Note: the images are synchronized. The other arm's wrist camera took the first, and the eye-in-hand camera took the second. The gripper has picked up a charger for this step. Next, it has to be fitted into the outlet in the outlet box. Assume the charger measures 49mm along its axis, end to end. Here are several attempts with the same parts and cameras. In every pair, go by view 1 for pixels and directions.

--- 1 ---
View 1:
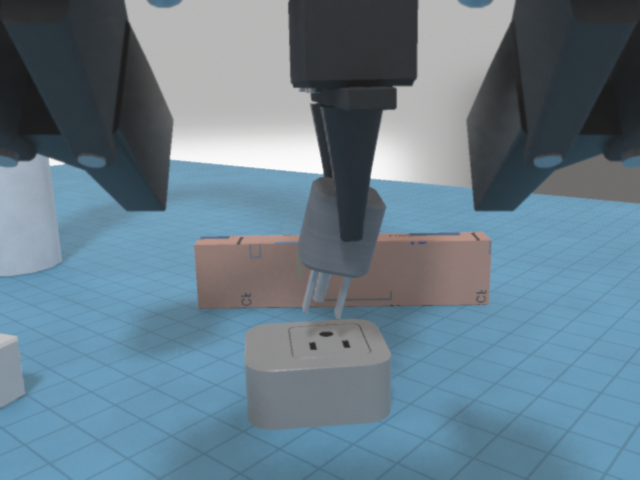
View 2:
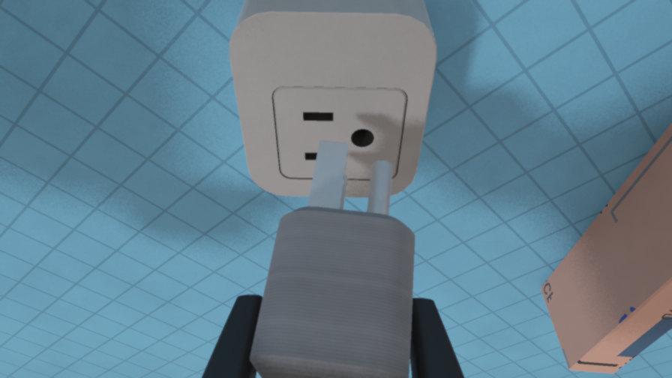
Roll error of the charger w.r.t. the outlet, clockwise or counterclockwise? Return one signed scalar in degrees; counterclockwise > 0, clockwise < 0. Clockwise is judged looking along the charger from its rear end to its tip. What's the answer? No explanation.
0

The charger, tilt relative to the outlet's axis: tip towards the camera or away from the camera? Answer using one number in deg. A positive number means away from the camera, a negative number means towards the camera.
5

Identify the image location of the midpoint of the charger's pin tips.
(319, 307)

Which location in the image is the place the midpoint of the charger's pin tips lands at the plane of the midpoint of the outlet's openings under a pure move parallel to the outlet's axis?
(320, 336)

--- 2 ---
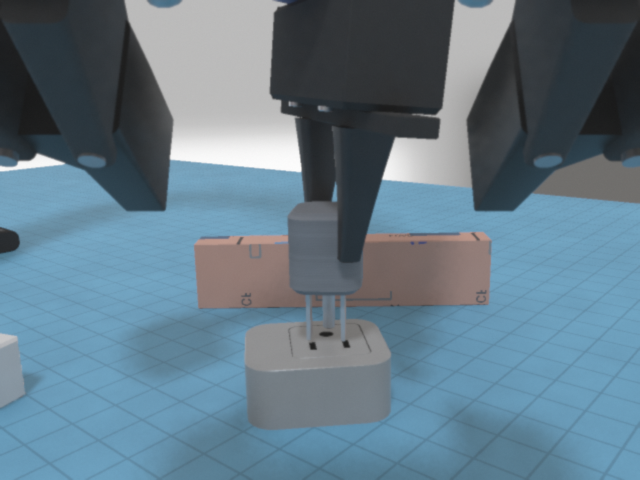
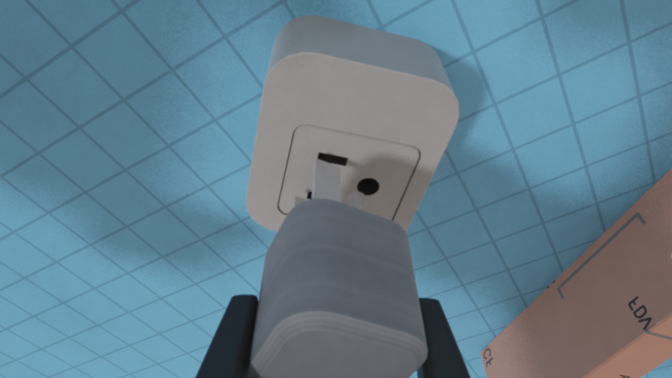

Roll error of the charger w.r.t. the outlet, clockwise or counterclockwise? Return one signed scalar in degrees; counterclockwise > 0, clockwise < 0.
-12

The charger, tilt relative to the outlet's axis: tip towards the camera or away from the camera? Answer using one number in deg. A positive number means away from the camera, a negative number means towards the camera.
0

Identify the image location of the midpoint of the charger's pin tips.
(327, 332)

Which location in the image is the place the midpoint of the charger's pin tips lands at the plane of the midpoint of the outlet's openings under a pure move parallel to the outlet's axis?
(328, 342)

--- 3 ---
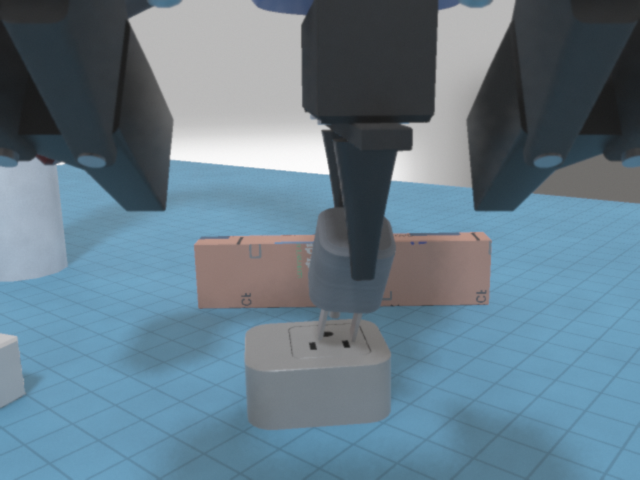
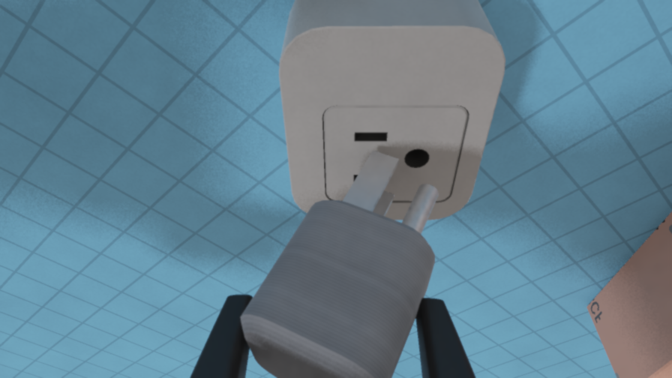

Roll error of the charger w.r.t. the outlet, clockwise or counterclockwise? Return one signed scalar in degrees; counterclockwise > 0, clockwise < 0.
-1

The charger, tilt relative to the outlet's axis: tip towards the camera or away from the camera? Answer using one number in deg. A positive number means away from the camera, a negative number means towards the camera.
25

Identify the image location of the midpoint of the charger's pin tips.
(335, 325)

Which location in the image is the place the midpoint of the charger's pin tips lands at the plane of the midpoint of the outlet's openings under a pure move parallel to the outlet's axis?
(335, 336)
